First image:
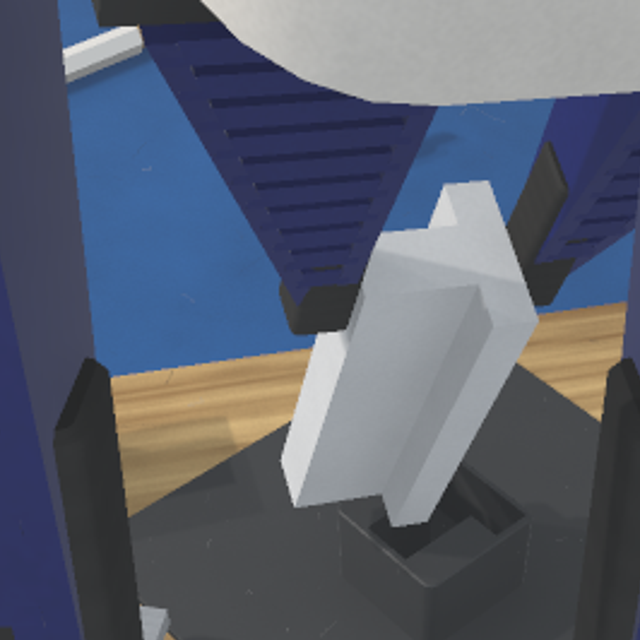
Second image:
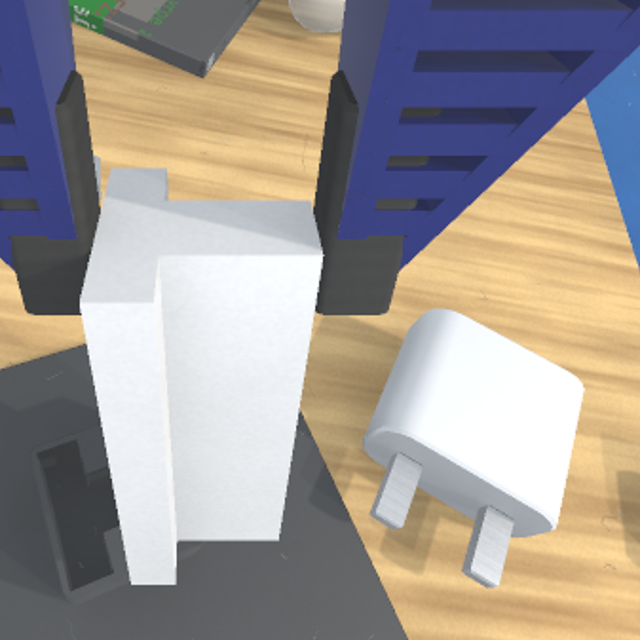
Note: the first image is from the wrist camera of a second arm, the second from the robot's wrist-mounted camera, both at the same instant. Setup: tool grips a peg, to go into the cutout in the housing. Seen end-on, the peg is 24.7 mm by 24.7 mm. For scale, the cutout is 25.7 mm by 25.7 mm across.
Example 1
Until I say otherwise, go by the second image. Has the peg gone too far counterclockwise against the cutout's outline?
No

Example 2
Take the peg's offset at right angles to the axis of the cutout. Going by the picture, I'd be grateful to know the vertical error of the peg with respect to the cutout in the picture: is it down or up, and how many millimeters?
Down, 5 mm

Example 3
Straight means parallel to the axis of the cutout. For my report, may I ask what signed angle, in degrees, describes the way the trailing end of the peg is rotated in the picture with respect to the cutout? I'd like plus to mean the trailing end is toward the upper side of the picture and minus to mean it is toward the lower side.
+19°

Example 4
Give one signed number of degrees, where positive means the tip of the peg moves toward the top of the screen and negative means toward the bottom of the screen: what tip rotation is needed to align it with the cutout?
19

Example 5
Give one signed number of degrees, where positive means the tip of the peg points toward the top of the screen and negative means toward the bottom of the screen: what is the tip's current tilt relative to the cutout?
-19

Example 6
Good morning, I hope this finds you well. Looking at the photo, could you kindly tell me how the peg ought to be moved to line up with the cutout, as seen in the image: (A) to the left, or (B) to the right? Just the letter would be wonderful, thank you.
A

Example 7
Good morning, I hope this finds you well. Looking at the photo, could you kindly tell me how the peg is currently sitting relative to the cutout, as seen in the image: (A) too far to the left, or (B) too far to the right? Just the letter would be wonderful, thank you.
B

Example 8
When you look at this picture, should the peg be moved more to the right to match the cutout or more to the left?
left

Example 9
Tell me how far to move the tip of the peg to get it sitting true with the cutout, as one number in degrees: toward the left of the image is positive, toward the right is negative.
7°
